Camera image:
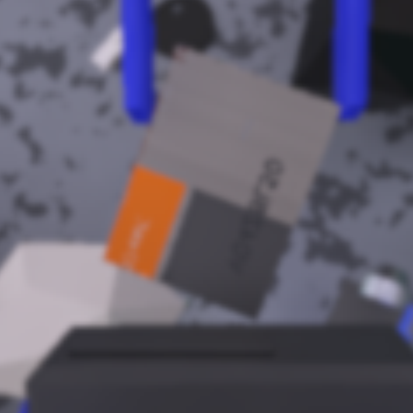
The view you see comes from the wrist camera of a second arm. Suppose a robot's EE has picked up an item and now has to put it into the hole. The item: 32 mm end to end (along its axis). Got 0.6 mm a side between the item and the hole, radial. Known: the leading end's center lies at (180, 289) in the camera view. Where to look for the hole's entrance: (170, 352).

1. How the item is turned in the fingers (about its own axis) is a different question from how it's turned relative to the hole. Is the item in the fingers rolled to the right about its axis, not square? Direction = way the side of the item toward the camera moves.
No
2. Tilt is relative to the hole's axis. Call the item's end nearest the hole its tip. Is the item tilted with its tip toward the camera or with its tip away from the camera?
It's tilted 3° with its tip away from the camera.
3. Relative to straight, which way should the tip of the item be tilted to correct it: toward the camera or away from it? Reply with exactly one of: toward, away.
toward
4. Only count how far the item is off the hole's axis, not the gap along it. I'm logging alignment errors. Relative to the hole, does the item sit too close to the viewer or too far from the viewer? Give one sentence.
It sits too far from the viewer.
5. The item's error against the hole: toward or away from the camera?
Away
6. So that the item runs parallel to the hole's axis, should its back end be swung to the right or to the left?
Left
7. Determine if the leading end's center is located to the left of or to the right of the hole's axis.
Right
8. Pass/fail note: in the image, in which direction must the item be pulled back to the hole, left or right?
Left
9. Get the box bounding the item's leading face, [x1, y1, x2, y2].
[102, 258, 257, 321]
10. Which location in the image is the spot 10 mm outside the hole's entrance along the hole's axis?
(168, 273)
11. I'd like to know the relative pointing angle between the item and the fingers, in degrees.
21 deg
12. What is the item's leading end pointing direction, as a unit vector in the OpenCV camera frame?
[-0.35, 0.91, 0.21]
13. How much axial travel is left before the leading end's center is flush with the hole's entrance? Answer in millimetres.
4 mm
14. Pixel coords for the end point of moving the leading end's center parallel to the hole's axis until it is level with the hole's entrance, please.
(180, 319)
